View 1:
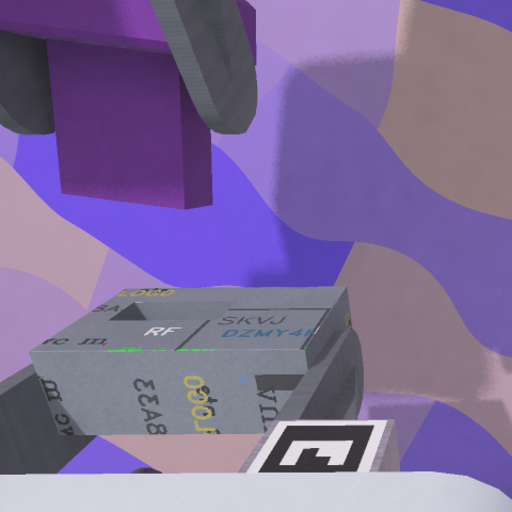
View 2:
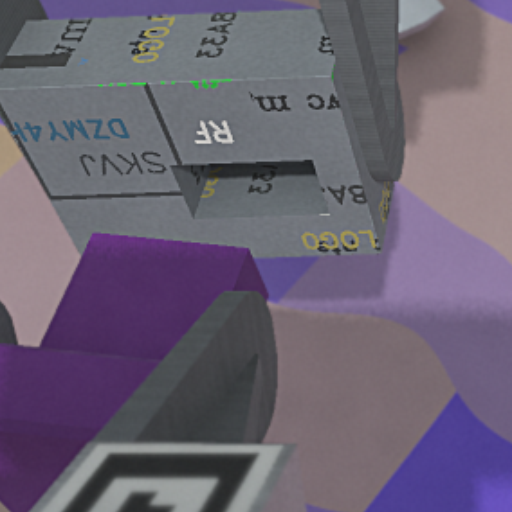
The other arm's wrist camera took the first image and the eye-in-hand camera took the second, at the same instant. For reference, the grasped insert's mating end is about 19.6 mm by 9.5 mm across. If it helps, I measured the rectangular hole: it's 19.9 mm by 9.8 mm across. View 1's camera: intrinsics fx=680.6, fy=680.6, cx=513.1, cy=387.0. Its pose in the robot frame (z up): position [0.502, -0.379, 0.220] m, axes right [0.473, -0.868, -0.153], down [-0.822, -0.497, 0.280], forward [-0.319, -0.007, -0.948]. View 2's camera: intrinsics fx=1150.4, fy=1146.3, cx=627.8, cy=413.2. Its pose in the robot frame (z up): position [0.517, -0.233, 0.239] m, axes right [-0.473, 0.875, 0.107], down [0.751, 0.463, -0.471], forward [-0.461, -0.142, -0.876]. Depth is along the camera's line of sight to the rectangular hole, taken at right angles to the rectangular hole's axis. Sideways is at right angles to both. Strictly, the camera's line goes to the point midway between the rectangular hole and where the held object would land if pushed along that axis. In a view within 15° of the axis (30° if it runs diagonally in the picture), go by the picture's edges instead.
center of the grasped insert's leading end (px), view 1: [140, 199]
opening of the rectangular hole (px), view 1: [174, 310]
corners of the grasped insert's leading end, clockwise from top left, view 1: [61, 193], [99, 190], [212, 205], [184, 209]
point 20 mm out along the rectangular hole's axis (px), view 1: [147, 201]
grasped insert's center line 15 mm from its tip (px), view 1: [134, 101]
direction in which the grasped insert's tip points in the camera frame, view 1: [-0.12, 0.93, 0.34]
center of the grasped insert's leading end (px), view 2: [183, 264]
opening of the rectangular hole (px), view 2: [251, 190]
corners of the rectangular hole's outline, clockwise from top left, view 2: [169, 165], [312, 160], [329, 214], [193, 219]
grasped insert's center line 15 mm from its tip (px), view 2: [142, 362]
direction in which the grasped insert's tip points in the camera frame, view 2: [0.12, -0.85, 0.52]
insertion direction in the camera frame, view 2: [-0.01, -0.78, 0.63]
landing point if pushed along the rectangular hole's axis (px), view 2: [220, 155]
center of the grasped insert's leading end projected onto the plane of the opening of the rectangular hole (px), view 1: [172, 322]
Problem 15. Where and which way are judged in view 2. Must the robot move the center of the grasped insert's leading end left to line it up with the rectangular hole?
no
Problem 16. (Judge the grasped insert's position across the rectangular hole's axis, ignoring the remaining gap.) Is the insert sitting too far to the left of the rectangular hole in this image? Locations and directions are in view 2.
Yes
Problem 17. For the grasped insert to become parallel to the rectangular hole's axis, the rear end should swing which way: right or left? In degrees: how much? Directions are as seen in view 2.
3 degrees right
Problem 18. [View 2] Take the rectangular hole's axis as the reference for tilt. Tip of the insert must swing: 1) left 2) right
1
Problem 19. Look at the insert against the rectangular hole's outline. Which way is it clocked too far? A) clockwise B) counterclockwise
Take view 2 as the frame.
A
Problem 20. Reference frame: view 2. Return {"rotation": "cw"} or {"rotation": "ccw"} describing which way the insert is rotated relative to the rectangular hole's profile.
{"rotation": "cw"}
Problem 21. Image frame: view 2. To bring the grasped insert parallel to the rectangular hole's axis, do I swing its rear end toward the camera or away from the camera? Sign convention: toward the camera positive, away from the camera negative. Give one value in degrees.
10
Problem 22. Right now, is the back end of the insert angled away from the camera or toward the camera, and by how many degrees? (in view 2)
Away from the camera, 10 degrees
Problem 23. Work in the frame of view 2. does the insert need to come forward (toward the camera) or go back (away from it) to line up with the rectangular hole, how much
back, 4 mm
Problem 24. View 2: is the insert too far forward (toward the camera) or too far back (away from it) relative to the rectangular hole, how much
too far forward, 4 mm
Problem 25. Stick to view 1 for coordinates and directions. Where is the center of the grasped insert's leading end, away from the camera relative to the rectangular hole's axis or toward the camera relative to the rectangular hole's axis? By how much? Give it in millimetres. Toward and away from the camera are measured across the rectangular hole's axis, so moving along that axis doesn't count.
7 mm toward
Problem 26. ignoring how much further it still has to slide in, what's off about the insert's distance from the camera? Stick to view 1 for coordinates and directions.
it's too close
